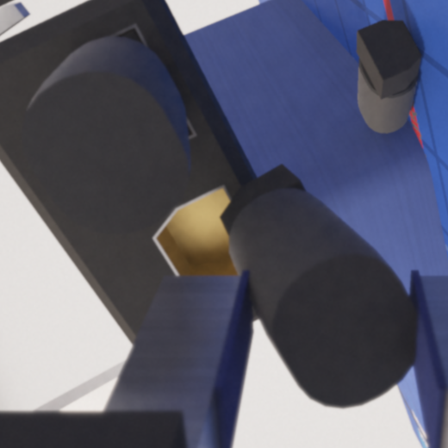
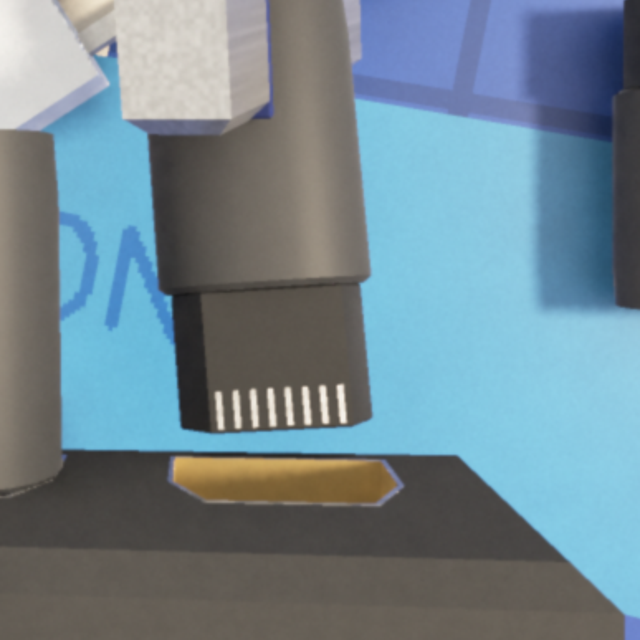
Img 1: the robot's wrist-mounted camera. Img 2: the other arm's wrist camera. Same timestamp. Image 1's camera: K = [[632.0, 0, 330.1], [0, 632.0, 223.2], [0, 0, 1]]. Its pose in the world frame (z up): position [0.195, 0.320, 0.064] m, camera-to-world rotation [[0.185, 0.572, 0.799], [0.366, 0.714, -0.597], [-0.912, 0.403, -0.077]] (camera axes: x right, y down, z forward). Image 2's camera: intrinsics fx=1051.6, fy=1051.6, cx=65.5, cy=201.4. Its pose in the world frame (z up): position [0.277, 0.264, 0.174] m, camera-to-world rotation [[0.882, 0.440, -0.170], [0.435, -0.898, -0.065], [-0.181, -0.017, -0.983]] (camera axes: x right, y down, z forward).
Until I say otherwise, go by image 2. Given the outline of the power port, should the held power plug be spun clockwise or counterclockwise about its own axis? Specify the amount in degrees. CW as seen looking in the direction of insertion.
1.8° clockwise
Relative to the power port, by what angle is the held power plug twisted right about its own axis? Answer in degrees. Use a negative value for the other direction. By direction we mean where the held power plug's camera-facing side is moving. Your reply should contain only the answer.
1.8
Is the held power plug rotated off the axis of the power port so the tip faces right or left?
Right
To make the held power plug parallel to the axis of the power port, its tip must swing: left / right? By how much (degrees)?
3.9° left
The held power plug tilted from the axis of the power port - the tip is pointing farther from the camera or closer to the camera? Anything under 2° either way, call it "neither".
Closer
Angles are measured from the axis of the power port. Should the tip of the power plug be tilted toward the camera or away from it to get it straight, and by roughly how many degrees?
Away from the camera, 5.4°
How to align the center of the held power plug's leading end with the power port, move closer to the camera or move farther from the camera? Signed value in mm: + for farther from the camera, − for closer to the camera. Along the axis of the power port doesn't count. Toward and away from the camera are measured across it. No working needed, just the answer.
-12.2
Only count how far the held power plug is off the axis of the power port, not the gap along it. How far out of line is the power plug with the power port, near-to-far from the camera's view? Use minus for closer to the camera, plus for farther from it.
+12.2 mm
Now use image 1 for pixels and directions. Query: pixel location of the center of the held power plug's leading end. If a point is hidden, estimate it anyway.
(271,226)
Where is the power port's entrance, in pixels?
(210,249)
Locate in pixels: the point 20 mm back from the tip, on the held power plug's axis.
(297,263)
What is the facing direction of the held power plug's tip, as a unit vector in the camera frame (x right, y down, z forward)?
[-0.30, -0.29, 0.91]
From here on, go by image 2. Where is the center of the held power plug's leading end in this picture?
(274,423)
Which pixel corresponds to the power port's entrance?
(282,479)
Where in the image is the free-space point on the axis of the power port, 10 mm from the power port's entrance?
(281,368)
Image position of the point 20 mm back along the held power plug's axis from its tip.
(258,227)
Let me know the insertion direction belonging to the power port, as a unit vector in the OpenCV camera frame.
[0.01, 1.00, -0.01]
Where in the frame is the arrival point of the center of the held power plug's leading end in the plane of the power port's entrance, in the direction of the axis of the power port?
(275,448)
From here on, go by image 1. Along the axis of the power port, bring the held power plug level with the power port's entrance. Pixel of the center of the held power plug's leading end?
(269,221)
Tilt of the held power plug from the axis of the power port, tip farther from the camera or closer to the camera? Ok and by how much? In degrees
4.7° farther
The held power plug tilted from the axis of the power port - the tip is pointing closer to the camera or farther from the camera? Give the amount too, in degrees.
4.7° farther
